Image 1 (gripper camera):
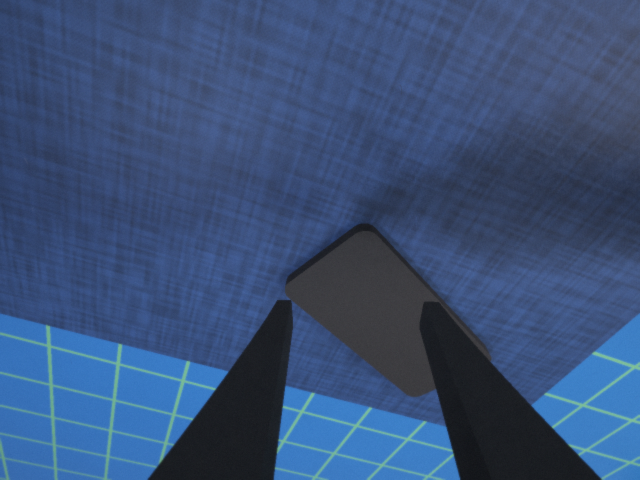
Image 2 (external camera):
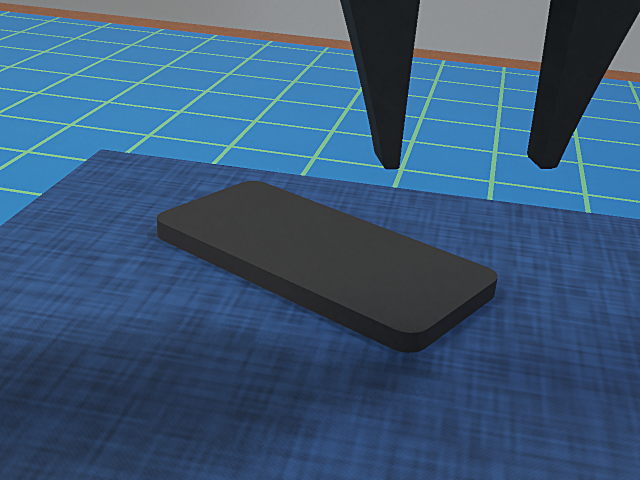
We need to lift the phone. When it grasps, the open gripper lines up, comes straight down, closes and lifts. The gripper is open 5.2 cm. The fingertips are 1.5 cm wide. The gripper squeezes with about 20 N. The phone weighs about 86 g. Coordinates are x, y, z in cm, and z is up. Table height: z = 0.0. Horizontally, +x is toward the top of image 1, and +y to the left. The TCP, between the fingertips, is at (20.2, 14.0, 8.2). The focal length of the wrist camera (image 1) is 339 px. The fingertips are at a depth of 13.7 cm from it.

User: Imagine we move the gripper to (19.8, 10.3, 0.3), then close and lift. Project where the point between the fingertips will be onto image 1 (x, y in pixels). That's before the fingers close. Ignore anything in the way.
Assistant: (410, 227)

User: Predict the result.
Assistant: A finger hits the phone on the way in.

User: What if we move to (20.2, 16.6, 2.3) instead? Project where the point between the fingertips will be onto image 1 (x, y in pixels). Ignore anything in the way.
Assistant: (304, 236)

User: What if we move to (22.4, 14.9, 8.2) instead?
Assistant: (336, 268)
